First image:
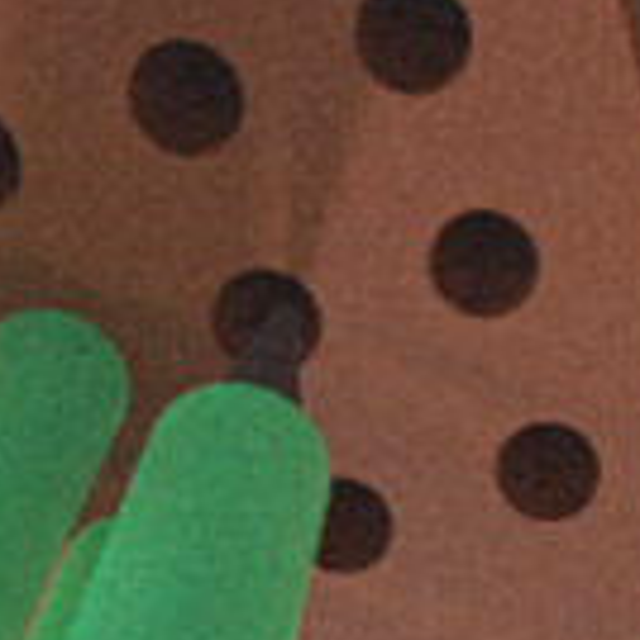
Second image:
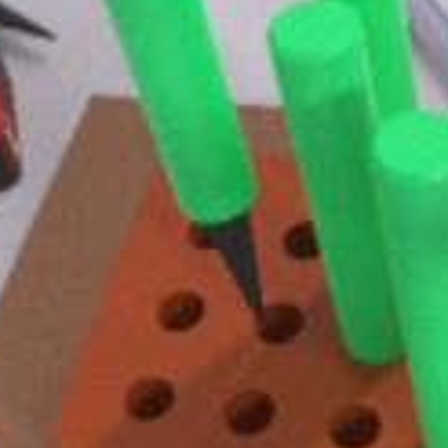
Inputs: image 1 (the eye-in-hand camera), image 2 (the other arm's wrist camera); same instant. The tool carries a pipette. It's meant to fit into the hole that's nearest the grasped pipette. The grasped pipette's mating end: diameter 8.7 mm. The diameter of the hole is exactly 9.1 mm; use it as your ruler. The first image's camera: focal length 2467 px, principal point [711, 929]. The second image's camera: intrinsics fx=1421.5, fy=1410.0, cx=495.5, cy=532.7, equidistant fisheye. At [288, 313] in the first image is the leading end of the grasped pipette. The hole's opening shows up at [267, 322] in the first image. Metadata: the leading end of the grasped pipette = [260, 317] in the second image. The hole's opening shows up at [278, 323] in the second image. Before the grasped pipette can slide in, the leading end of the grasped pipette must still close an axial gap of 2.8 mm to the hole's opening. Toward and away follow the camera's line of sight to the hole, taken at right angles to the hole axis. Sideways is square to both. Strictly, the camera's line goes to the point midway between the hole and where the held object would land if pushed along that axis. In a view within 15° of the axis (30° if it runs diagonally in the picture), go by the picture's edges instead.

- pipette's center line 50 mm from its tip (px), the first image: [210, 560]
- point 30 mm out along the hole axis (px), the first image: [220, 452]
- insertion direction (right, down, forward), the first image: [-0.04, -0.52, 0.85]
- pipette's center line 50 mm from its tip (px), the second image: [195, 123]
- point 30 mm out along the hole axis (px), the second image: [244, 217]
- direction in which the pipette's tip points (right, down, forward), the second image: [0.06, 0.44, 0.90]
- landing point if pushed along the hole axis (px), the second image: [263, 326]
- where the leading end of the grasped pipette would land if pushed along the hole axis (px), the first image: [291, 303]
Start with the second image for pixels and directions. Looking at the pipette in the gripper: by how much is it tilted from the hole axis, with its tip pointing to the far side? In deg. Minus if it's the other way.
0
